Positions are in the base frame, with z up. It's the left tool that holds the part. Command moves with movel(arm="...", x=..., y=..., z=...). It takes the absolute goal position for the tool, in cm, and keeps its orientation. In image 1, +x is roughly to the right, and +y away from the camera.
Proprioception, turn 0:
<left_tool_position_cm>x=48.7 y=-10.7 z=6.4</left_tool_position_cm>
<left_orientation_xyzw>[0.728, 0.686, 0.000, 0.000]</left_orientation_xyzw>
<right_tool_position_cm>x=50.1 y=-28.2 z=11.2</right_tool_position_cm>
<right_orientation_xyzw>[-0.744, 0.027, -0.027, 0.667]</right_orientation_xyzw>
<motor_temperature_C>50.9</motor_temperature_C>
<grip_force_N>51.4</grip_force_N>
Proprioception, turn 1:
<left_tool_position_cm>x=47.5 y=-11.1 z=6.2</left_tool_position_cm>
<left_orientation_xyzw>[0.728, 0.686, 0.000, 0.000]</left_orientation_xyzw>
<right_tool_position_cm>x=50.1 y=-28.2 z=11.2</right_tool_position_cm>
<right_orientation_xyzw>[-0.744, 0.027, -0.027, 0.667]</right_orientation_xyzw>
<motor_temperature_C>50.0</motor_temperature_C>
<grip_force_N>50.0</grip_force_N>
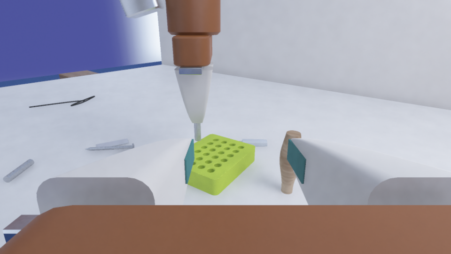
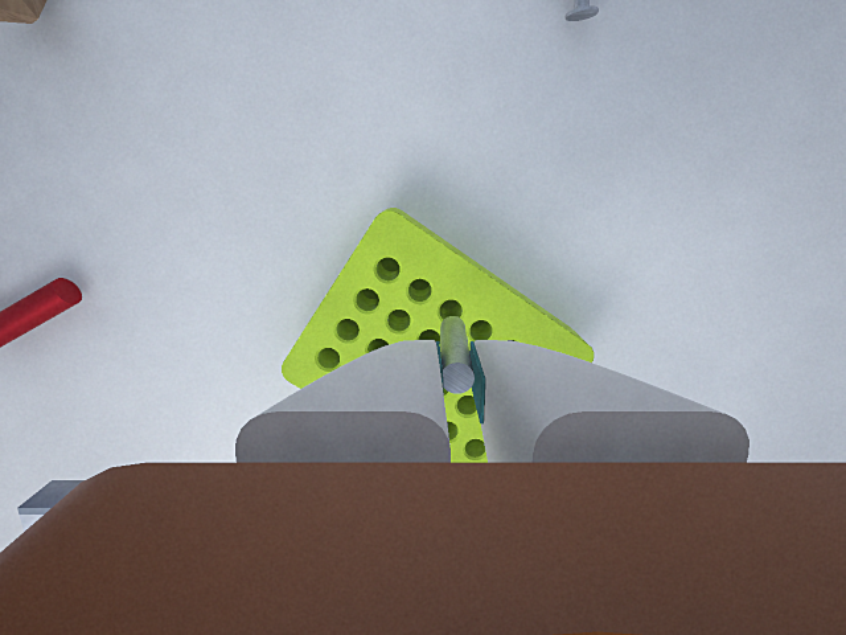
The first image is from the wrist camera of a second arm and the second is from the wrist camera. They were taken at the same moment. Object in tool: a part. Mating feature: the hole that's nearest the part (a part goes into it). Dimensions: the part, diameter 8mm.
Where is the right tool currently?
x=50.1 y=-28.2 z=11.2

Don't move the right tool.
movel(arm="right", x=50.1, y=-28.2, z=11.2)
